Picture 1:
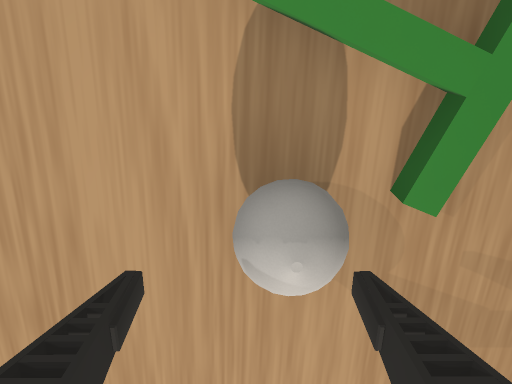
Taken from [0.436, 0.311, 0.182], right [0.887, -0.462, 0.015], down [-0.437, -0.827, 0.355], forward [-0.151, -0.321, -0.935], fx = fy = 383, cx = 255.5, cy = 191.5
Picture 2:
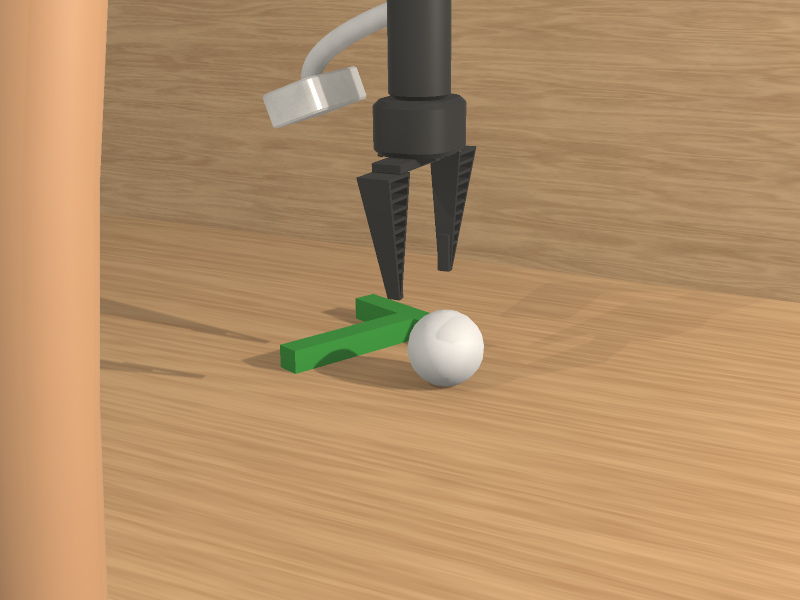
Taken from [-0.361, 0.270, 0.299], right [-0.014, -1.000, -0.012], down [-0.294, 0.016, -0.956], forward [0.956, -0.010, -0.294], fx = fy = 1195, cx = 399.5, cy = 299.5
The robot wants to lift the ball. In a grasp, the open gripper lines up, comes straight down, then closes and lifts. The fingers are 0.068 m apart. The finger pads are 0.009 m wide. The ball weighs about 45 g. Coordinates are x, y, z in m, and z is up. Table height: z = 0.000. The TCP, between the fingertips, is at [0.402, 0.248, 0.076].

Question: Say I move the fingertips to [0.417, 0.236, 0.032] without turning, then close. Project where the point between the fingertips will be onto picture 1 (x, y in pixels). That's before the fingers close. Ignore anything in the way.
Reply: [292, 232]

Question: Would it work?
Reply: Yes.
